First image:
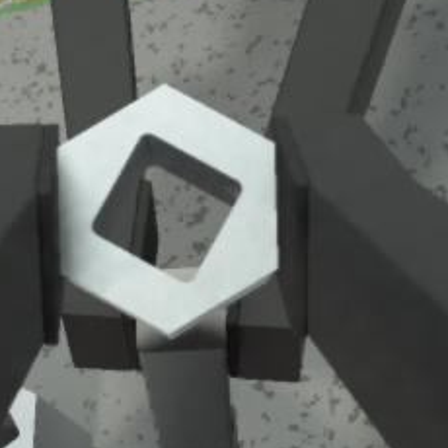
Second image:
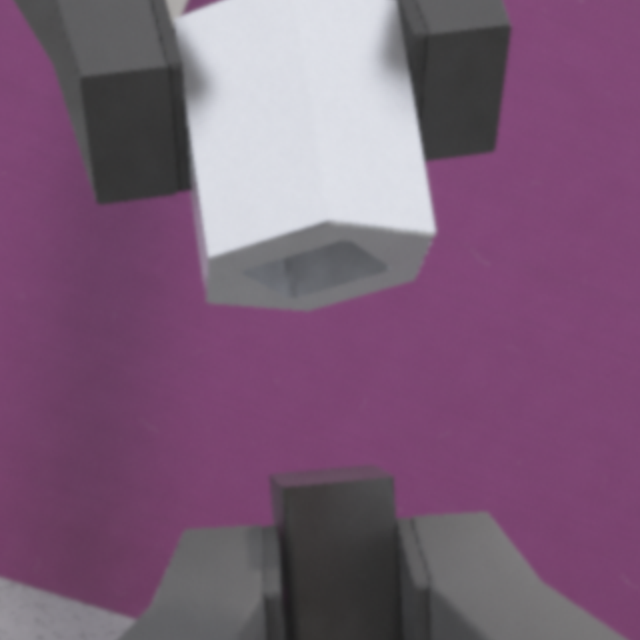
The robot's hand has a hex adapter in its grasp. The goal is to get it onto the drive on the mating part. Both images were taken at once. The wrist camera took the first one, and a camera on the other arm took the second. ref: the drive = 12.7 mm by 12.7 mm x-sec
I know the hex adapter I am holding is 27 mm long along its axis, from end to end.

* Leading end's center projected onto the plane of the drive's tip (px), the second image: (332, 477)
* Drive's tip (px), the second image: (329, 475)
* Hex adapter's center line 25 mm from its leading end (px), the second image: (285, 60)
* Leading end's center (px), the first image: (170, 230)
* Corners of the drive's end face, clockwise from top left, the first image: (134, 271), (221, 265), (226, 348), (137, 353)
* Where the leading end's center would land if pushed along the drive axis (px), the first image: (179, 297)
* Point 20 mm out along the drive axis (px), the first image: (172, 252)

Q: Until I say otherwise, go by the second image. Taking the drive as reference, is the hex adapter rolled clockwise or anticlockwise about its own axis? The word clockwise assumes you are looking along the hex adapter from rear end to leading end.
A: Clockwise
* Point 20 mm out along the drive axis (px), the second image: (317, 298)
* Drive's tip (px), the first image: (179, 309)

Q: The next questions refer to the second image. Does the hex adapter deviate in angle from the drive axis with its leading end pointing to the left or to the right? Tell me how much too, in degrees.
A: Right, 5°

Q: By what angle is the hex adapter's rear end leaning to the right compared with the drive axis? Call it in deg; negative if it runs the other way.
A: -5

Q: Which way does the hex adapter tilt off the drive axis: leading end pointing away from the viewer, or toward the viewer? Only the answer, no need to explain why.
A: Toward
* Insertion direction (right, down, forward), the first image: [0.08, 0.45, 0.89]
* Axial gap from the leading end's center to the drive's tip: 23 mm
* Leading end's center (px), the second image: (317, 270)

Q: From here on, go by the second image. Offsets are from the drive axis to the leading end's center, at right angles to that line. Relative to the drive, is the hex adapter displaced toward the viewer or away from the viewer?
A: Toward the viewer

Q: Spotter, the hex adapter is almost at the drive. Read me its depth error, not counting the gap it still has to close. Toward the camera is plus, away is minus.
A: +2 mm

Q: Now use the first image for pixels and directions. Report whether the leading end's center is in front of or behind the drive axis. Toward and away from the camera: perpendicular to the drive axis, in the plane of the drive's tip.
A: Behind
